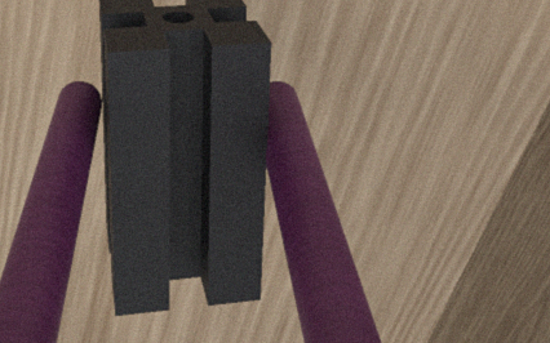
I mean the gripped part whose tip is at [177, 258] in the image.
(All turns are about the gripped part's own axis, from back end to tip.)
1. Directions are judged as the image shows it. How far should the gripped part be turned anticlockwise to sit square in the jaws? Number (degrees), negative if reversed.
-8.5

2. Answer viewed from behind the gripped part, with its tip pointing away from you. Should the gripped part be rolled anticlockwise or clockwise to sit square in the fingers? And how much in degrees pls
clockwise, 8.5 degrees
